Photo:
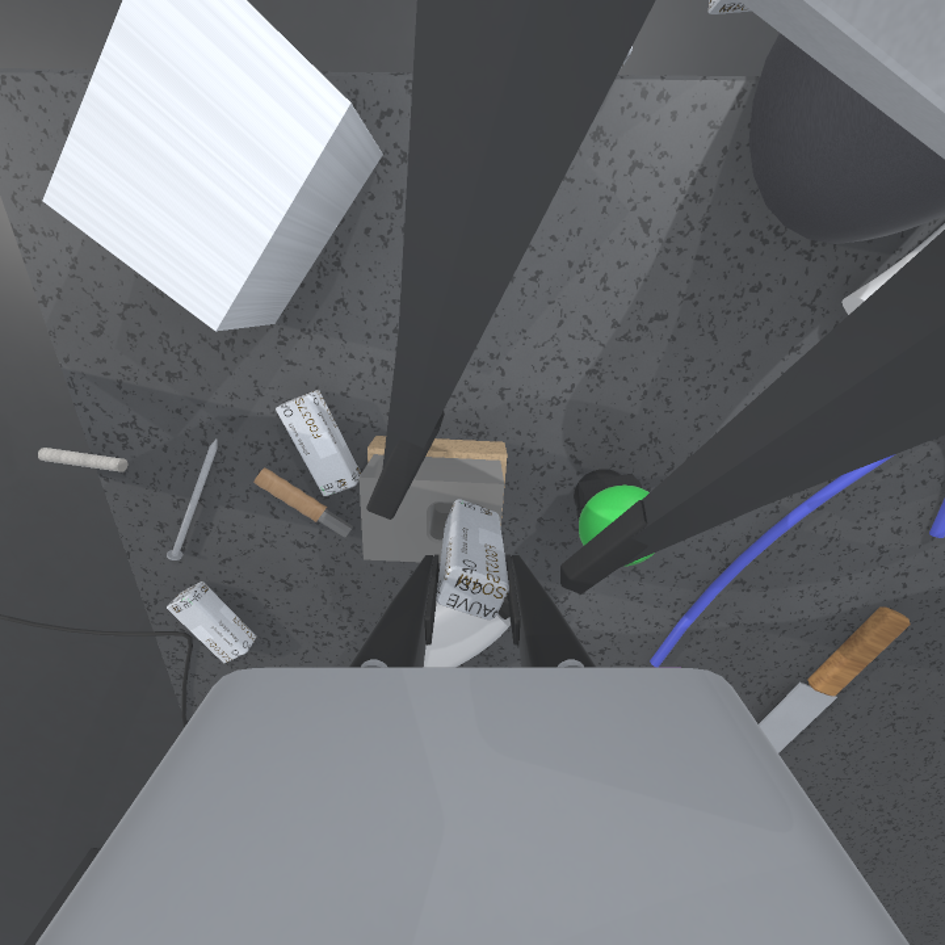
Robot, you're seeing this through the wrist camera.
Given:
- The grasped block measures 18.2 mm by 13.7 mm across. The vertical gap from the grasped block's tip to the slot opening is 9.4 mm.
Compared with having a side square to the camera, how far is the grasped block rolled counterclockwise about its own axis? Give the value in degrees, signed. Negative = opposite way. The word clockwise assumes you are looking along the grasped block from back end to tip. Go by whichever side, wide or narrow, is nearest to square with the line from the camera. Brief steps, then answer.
Across its tip, its midline runs from (451, 512) to (492, 527)
Square to the camera, that would run from (449, 520) to (494, 520)
So it's rolled about 22° clockwise
So: -22

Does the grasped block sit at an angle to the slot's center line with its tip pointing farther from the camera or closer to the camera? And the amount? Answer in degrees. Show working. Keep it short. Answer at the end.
If it were straight, the grasped block would be seen about 29° from end-on
It's seen about 27° from end-on
Its back end leans 29 - 27 = 2° closer to the camera, so its tip points farther from the camera
So: 2 deg farther

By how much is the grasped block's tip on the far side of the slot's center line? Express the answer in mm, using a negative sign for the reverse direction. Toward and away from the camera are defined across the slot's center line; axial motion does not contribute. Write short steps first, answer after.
Tip at (471, 520), slot at (455, 523)
Gap along the axis ≈ 9.4 mm
Pushed straight in, it lands at (472, 509)
Its miss has a component of 15.4 px closer to the camera
Scale that way ≈ 2.19 px/mm
Offset = 15.4 / 2.19 = 7.0 mm
So: -7.0

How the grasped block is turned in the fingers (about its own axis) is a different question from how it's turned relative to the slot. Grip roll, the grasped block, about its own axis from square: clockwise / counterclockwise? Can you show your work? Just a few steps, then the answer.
Across its tip, its midline runs from (451, 512) to (492, 527)
Square in the fingers, that would run from (449, 520) to (494, 520)
So it's rolled about 22° clockwise
So: clockwise

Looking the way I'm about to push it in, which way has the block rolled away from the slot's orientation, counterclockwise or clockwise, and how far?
Clockwise, 19°.

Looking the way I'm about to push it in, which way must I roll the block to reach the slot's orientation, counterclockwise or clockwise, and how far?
Counterclockwise, 19°.

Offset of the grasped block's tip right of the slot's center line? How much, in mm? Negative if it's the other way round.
6.3

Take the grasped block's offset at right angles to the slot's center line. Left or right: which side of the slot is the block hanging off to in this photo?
right
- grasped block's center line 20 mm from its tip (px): (472, 547)
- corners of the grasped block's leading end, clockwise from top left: (457, 498), (498, 514), (486, 541), (445, 526)
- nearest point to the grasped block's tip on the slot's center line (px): (454, 535)
